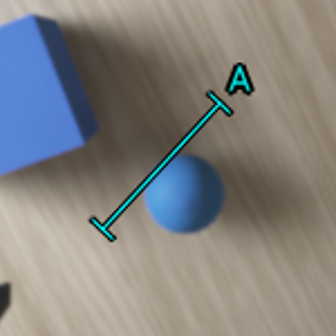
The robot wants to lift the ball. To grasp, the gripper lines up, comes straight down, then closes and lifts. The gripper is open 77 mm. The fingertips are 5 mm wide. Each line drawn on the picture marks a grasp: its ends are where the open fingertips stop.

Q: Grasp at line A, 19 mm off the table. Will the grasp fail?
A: Yes.
